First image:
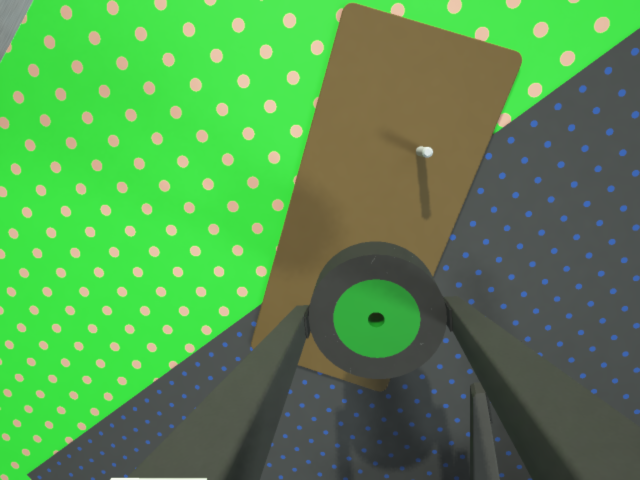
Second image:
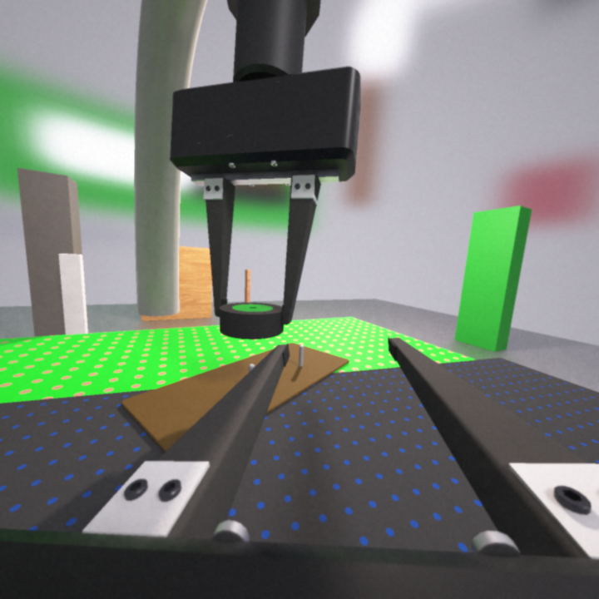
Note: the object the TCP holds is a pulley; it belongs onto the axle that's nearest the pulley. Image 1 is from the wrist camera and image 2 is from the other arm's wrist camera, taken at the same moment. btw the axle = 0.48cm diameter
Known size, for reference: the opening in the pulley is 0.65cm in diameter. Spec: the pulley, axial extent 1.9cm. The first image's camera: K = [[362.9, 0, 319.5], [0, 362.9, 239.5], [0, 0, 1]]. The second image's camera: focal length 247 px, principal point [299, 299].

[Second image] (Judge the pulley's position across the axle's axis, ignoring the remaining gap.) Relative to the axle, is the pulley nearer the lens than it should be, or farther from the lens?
Farther
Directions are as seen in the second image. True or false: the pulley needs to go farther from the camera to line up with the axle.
False
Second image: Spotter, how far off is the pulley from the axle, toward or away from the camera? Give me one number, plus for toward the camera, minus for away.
-5.8 mm
